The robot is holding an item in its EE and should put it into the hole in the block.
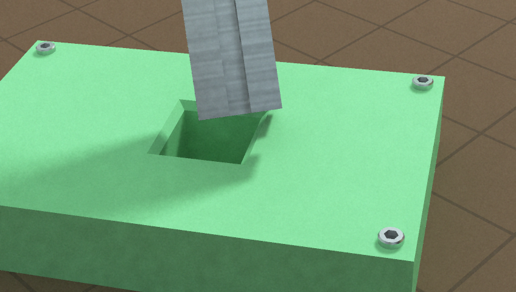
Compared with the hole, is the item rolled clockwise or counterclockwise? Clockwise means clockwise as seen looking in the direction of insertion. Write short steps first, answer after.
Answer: Across its tip, its midline runs from [198, 120] to [278, 108]
Matched to the hole, that would run from [201, 120] to [277, 109]
So it's rolled about 21° counterclockwise
So: Counterclockwise
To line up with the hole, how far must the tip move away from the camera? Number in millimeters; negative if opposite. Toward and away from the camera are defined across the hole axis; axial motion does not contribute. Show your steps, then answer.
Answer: Tip at [238, 114], hole at [210, 130]
Gap along the axis ≈ 6.1 mm
Pushed straight in, it lands at [240, 134]
Its miss has a component of 6.9 px closer to the camera
Scale that way ≈ 2.24 px/mm
Offset = 6.9 / 2.24 = 3.1 mm
So: +3.1
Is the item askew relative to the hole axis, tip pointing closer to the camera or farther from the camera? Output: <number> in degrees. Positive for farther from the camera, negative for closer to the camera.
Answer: -34
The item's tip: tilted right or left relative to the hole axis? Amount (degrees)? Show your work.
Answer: Tip at [238, 114]
20 mm back along its center line: [227, 34]
If it were straight, that would be at [233, 43]
The difference has a component of 5.2 px left
At about 4.15 px/mm, that's 5.2 / 4.15 = 1.3 mm
Its rear end leans asin(1.3 / 20) = 4° that way, so its tip points right
So: 4° right
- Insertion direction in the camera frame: [0.05, 0.81, 0.58]
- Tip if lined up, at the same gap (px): [208, 110]
